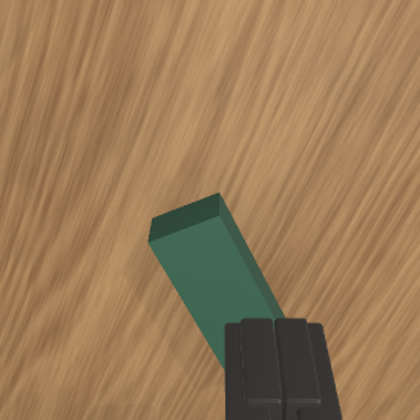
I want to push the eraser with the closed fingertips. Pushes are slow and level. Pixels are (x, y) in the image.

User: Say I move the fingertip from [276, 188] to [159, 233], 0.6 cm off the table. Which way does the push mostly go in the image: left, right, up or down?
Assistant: left

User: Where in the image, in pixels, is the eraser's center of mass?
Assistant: [224, 287]

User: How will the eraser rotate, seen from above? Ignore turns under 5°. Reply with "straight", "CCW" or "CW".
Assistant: CCW
